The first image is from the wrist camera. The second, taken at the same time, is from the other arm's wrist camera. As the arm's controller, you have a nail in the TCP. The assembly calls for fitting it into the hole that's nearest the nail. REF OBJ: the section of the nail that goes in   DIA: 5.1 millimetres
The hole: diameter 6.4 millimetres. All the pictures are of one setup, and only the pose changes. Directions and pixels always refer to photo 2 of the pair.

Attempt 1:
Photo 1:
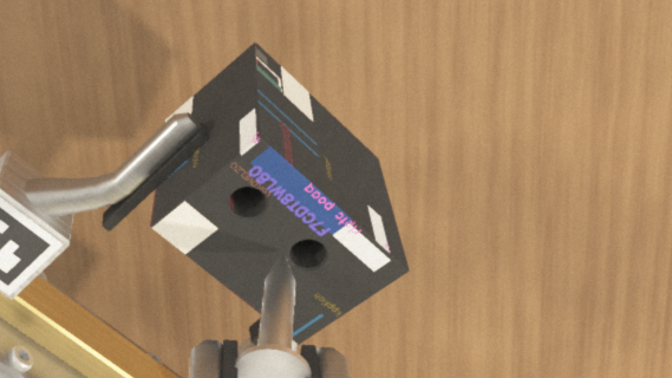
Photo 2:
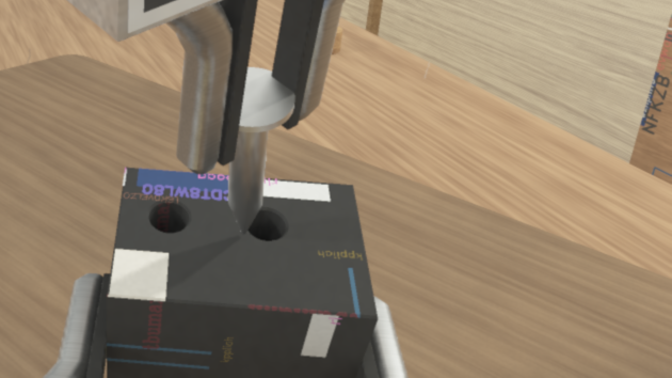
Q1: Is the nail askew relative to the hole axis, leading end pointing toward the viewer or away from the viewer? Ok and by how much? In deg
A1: 4.5° away
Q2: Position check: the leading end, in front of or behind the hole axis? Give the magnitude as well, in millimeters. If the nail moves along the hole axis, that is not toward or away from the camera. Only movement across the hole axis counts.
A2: 3 mm in front
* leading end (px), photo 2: (243, 232)

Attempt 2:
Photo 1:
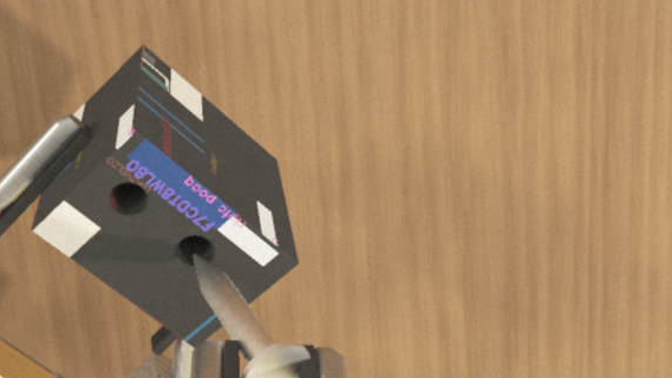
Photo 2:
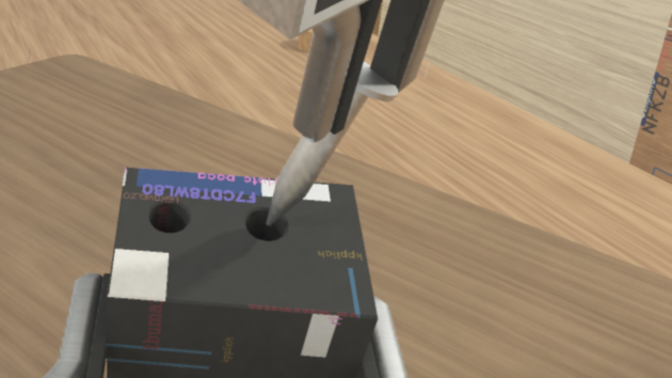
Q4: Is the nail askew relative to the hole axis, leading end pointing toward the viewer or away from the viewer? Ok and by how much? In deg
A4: 17.2° toward
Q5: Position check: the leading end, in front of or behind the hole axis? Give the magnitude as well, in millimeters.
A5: 0 mm
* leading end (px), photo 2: (268, 224)

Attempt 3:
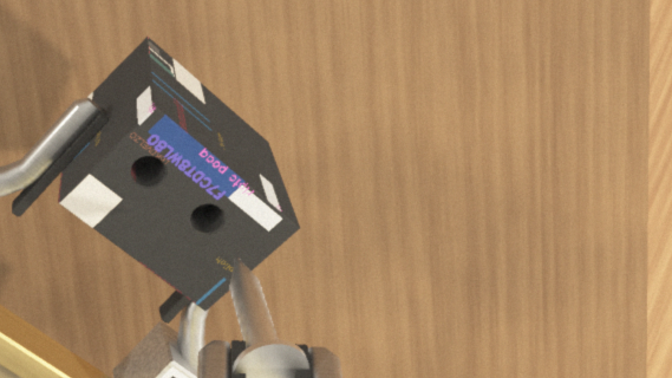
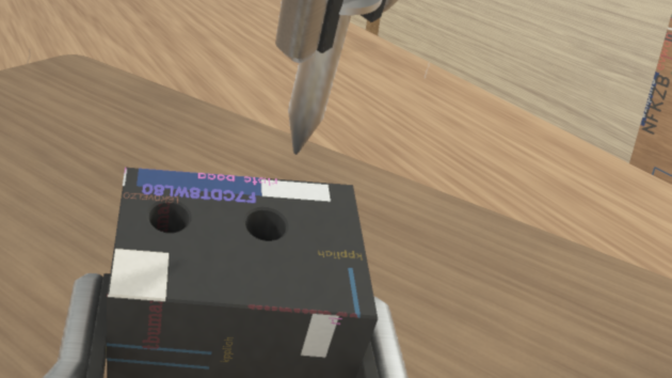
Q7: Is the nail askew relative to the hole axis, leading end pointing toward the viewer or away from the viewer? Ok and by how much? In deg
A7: 1.7° toward
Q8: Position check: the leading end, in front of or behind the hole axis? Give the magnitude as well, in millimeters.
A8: 3 mm behind
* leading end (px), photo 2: (295, 152)

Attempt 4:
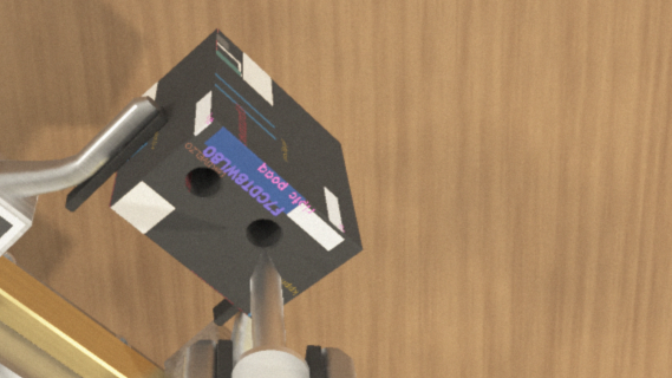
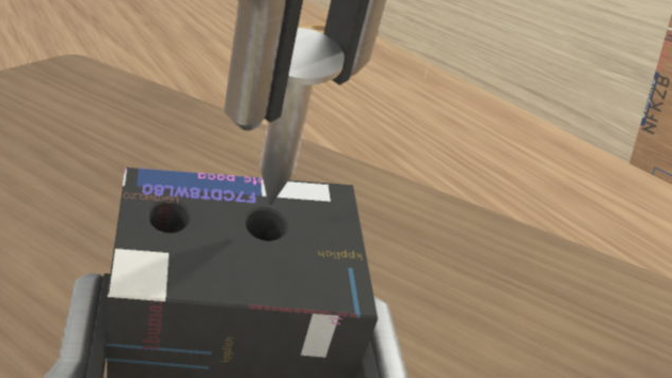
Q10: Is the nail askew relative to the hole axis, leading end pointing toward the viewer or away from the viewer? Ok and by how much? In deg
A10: 0.0°
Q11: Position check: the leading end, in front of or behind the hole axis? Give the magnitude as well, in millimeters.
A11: 0 mm
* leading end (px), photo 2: (270, 203)
